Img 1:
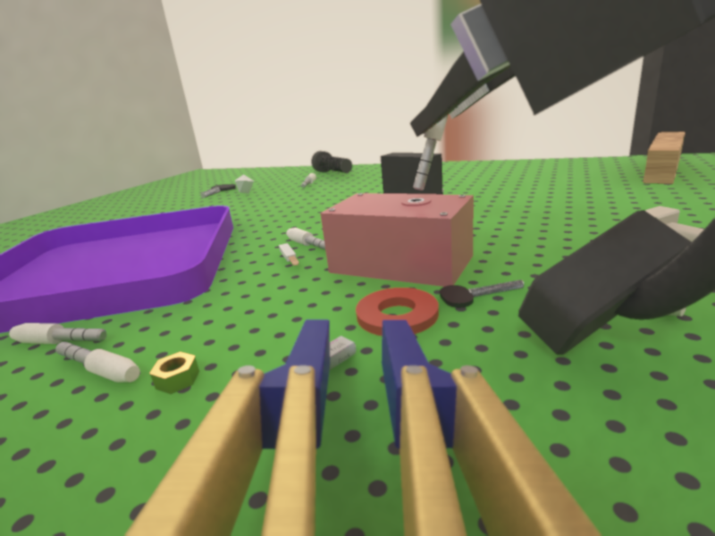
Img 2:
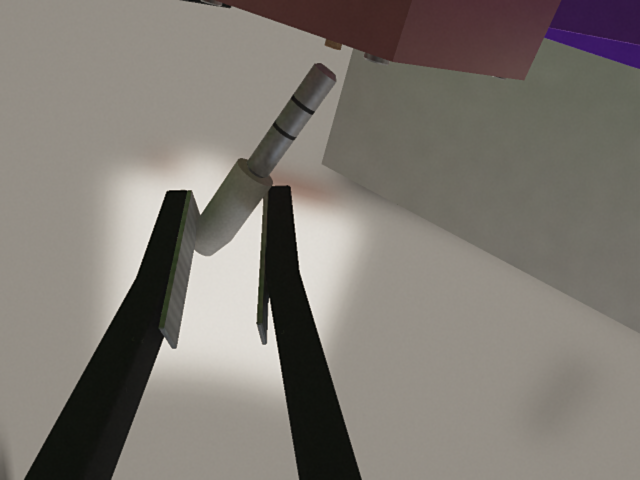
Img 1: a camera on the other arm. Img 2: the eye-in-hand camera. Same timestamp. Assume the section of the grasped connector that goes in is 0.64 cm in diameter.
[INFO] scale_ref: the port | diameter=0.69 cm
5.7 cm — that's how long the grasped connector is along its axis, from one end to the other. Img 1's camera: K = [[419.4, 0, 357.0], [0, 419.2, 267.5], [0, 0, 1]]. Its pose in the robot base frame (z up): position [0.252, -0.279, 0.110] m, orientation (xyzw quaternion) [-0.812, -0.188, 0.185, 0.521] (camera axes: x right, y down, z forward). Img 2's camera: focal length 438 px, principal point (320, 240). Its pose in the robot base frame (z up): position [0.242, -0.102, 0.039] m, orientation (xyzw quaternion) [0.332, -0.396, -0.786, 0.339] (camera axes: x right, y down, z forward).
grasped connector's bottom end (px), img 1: (418, 189)
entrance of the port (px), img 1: (416, 200)
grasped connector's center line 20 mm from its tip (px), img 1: (427, 156)
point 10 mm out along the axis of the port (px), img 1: (415, 184)
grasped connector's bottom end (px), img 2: (328, 69)
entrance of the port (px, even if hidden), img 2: (339, 37)
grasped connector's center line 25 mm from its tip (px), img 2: (266, 156)
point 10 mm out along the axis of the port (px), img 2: (327, 83)
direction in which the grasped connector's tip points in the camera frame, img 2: [0.60, -0.71, -0.38]
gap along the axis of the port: 6.8 mm
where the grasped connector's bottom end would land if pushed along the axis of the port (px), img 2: (336, 37)
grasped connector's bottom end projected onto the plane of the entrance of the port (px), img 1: (418, 200)
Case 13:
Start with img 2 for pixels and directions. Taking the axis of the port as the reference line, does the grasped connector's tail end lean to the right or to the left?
left
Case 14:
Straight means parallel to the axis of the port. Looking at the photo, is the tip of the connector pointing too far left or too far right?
It's pointing too far right.
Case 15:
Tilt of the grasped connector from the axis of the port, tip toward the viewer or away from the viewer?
away
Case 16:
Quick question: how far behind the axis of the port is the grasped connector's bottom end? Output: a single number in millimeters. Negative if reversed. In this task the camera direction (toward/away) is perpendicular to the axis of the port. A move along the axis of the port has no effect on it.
-1.6
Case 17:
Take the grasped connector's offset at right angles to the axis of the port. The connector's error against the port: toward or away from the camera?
Toward
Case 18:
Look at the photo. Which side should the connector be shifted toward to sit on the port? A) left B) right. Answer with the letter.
B
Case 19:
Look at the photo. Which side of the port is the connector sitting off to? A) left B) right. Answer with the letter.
A
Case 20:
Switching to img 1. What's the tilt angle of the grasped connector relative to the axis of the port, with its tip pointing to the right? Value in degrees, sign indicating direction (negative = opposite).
-19
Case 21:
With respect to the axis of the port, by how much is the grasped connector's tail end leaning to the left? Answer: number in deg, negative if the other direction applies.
-19
